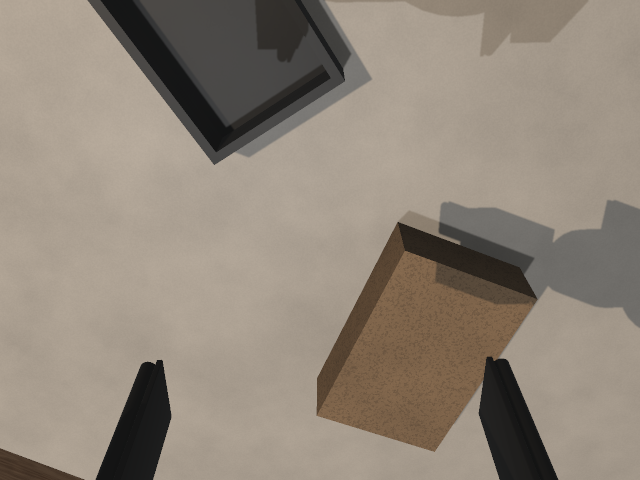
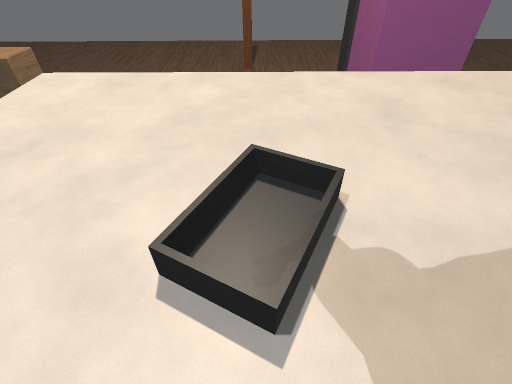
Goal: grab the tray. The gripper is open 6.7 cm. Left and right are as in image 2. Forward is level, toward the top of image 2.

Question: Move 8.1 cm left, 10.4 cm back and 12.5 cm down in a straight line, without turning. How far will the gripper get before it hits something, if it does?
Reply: All the way
